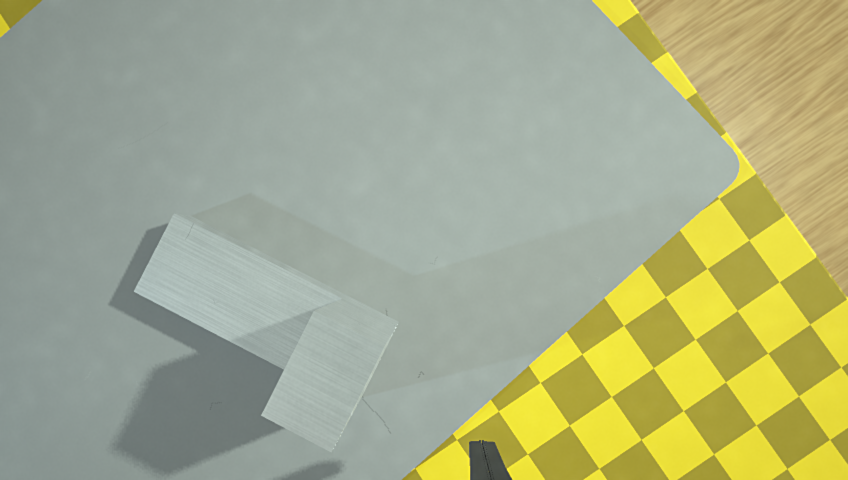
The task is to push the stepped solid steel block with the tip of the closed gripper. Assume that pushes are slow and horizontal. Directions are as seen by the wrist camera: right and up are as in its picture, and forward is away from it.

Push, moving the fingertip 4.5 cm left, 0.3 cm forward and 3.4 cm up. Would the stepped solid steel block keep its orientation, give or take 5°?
No
